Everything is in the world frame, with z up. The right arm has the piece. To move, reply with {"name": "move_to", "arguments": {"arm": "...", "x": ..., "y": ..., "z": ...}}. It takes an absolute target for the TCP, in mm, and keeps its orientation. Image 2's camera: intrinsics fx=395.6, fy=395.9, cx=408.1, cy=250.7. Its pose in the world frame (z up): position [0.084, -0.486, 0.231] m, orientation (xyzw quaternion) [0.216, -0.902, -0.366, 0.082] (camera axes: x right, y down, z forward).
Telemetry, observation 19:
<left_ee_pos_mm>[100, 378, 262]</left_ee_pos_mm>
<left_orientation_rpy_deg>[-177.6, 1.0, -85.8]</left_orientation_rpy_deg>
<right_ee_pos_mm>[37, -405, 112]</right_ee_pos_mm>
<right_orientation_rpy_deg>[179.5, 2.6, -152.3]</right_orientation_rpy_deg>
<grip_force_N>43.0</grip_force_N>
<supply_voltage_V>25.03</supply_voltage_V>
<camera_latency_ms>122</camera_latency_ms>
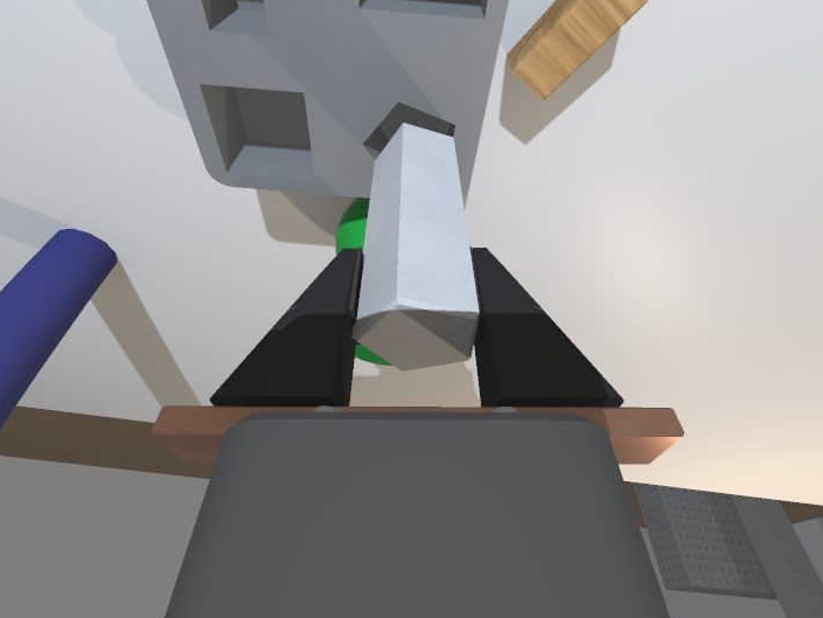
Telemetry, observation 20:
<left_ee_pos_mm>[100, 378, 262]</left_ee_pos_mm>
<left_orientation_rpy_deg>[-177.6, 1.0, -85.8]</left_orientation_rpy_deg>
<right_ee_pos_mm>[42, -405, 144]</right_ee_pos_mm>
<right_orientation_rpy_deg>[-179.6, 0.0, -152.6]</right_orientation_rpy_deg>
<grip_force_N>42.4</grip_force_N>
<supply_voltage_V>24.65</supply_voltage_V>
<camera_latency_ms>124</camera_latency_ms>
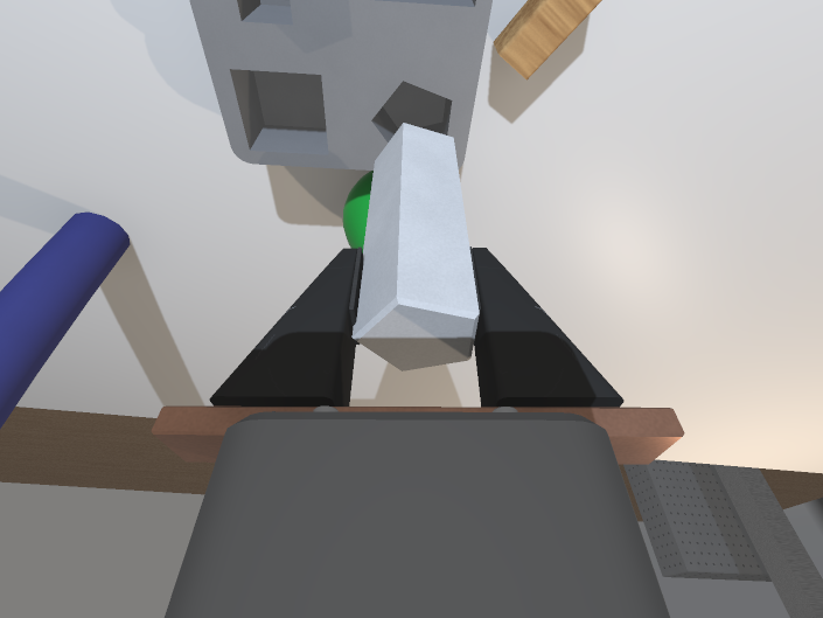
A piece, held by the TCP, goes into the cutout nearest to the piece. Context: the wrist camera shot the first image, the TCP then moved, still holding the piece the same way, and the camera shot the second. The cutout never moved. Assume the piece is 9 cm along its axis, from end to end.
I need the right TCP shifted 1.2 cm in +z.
{"name": "move_to", "arguments": {"arm": "right", "x": 42, "y": -405, "z": 156}}

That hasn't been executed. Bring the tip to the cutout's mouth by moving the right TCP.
{"name": "move_to", "arguments": {"arm": "right", "x": 42, "y": -403, "z": 108}}
